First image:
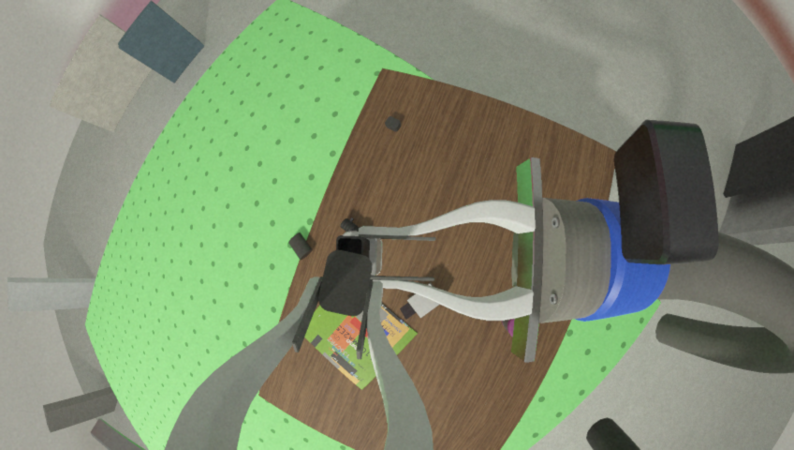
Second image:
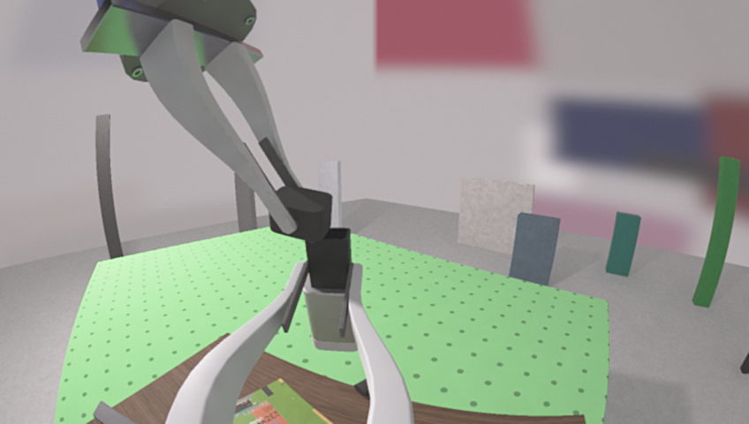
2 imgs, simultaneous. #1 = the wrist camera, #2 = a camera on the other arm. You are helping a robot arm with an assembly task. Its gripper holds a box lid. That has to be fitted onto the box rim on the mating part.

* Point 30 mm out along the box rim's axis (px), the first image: [330, 258]

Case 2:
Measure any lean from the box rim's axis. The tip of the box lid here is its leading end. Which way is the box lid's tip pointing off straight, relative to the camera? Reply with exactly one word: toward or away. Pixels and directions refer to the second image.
away
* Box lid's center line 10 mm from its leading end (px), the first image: [345, 283]
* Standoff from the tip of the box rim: 2.6 mm
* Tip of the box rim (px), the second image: [327, 233]

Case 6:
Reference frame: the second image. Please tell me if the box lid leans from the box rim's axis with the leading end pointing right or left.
Left

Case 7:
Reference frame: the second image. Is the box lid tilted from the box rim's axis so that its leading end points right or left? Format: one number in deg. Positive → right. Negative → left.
-5
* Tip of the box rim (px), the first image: [349, 256]
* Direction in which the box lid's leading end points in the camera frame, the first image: [-0.14, 0.22, 0.96]
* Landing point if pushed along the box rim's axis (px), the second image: [301, 232]

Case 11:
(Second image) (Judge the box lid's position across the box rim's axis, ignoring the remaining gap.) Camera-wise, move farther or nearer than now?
Nearer

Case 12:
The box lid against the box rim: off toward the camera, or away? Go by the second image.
away
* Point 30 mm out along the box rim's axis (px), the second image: [322, 155]

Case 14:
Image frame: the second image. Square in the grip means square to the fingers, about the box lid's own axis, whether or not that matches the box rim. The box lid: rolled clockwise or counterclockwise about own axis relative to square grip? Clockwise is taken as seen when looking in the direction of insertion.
Clockwise
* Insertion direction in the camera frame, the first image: [0.02, 0.09, 1.00]
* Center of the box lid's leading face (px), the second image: [300, 226]
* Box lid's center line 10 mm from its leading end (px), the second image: [300, 204]
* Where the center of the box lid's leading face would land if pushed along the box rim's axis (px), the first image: [347, 283]
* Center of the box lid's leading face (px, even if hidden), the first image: [346, 283]

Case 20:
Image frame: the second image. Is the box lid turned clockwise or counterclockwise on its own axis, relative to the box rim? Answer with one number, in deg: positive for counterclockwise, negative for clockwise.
-9

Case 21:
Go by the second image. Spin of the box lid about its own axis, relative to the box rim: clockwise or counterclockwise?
Clockwise

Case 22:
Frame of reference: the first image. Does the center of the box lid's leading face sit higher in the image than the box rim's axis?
No

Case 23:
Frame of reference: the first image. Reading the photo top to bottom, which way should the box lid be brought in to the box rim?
Toward the top
